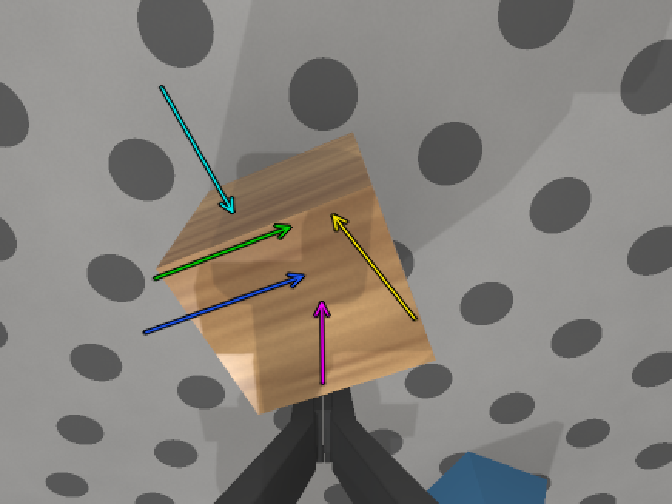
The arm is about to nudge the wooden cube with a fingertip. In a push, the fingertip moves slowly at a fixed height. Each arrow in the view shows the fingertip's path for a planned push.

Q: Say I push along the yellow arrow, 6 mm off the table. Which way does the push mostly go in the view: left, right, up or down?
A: up

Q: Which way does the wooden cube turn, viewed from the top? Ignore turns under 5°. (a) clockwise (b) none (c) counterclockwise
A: c
